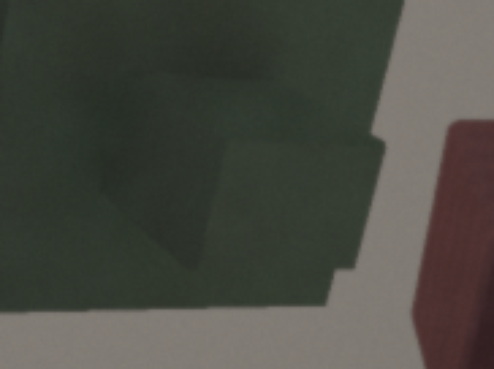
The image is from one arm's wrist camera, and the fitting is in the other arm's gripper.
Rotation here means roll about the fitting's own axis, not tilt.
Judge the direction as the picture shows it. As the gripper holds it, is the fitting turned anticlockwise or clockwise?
Anticlockwise
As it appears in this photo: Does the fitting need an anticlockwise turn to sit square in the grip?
No
